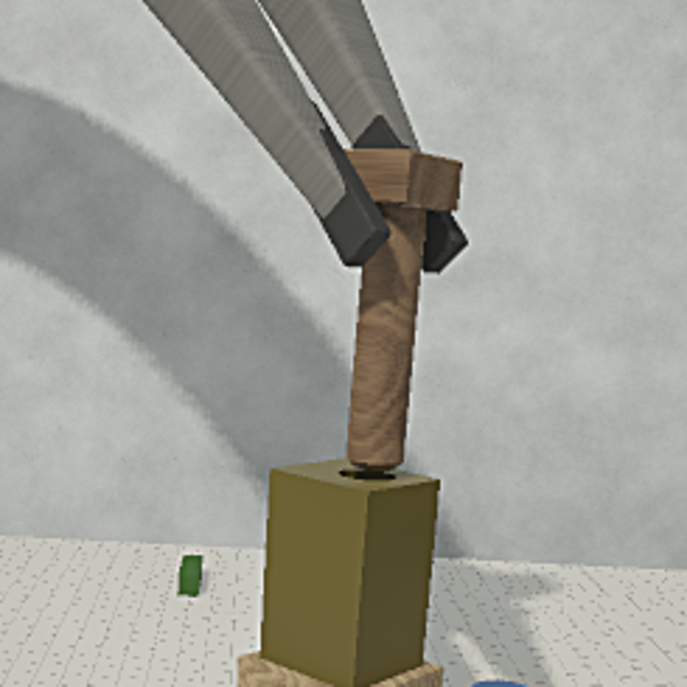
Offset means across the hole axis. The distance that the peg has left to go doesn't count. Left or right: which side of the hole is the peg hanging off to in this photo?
right

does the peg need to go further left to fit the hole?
yes
